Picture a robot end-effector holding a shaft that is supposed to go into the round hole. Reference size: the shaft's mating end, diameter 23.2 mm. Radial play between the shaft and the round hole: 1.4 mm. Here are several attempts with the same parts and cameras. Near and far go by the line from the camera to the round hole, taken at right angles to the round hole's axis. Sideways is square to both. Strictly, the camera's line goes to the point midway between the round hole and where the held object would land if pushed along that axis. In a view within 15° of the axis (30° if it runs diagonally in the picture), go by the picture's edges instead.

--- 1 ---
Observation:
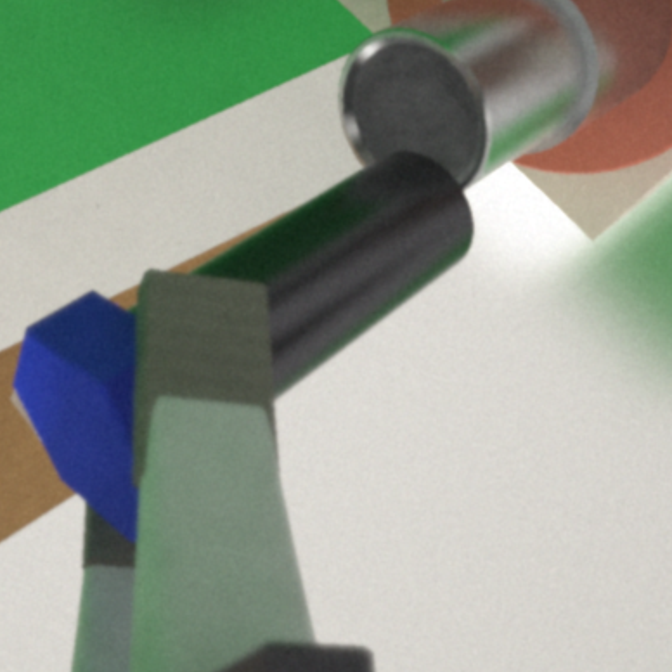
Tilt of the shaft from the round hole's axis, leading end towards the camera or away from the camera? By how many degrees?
0°

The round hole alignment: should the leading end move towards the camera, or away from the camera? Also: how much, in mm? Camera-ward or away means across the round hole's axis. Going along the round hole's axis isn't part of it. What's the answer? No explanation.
Towards, 8 mm
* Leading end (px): (416, 212)

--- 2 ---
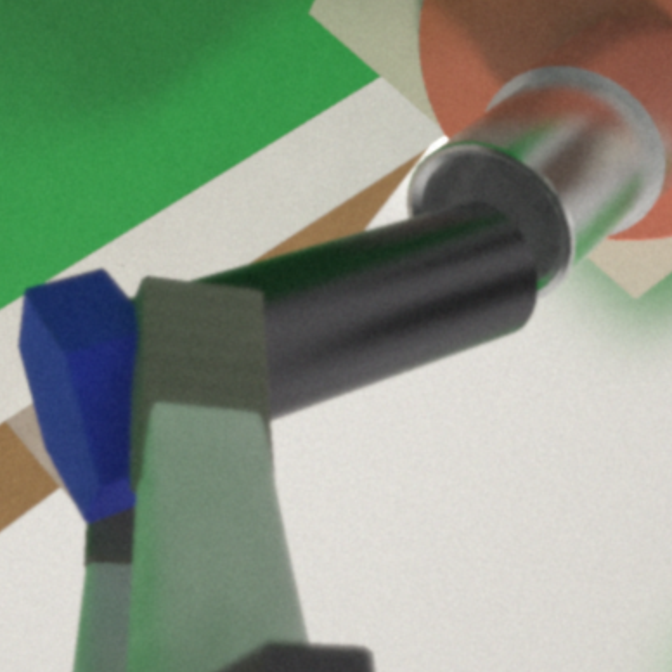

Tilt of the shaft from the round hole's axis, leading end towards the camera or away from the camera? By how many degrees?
Towards, 5°

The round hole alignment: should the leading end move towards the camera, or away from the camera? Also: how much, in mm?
Away, 1 mm
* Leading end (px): (483, 269)

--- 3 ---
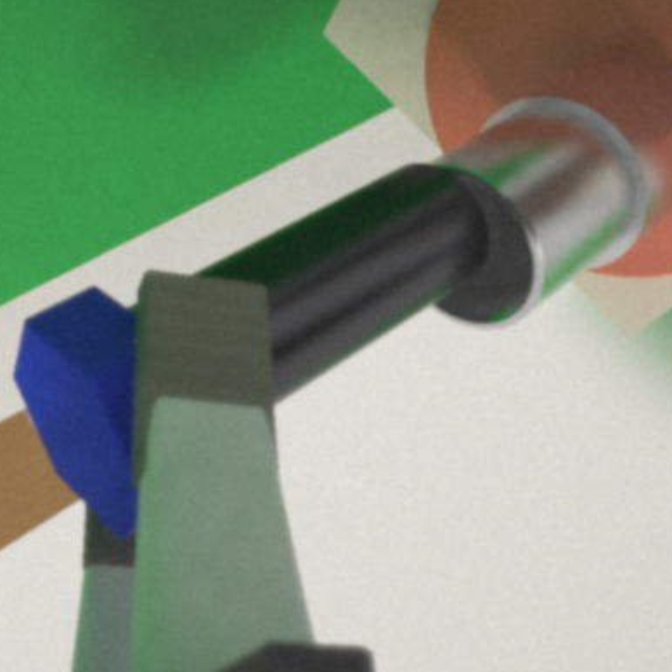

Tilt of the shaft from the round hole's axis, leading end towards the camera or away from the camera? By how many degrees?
Towards, 1°

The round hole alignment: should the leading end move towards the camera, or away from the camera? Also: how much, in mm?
Towards, 1 mm
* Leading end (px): (431, 225)
